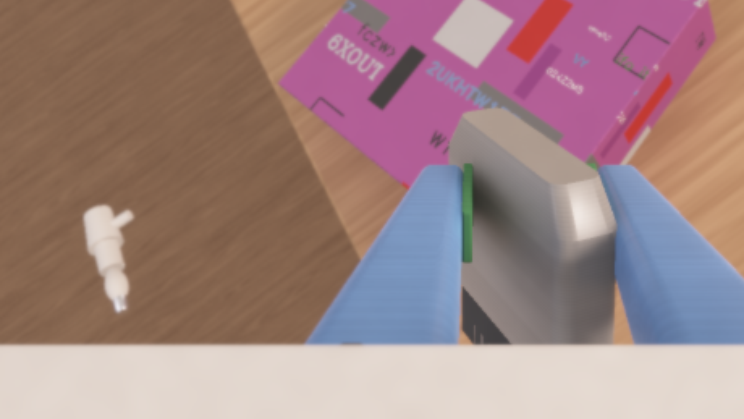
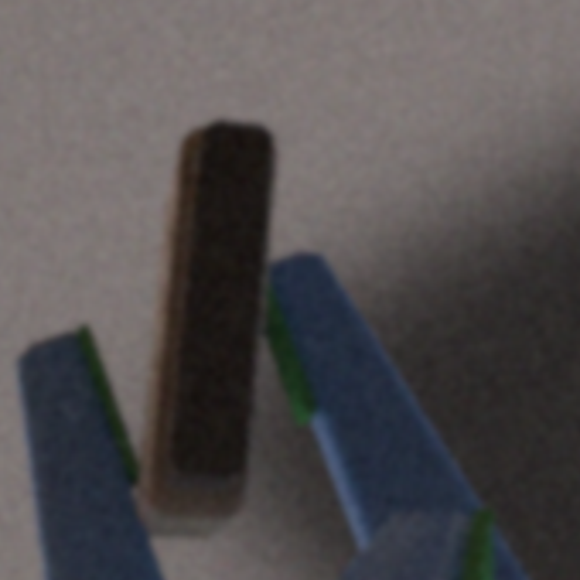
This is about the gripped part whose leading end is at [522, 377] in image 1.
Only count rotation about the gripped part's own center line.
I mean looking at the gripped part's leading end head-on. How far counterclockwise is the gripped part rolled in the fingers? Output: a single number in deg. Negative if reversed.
-25
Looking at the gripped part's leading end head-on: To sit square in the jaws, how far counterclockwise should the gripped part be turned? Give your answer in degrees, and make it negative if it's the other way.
25
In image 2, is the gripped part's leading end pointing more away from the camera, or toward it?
Toward
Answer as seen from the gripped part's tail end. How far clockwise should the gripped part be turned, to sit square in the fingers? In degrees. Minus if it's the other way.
25
